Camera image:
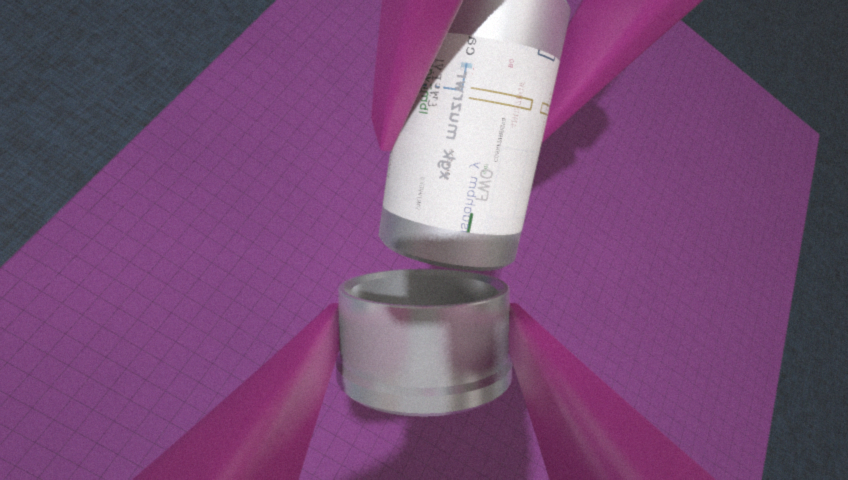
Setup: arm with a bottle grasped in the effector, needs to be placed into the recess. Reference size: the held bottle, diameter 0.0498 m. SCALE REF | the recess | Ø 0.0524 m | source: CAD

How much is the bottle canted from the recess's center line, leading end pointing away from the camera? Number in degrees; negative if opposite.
7

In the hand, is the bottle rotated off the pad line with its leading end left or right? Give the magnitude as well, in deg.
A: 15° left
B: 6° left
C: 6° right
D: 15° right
B

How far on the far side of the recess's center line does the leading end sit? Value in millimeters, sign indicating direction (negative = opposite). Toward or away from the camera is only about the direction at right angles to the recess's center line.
4.5

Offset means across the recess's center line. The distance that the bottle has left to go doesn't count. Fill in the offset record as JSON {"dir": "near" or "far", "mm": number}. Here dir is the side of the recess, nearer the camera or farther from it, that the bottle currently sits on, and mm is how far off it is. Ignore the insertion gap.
{"dir": "far", "mm": 4.5}
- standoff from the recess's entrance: 12.2 mm
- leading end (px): [445, 248]
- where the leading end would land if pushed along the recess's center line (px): [445, 281]
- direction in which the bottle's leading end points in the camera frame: [-0.16, 0.96, 0.24]
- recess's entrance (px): [423, 284]
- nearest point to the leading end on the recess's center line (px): [423, 250]
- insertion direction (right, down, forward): [0.00, 0.99, 0.13]
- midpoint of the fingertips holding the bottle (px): [453, 139]
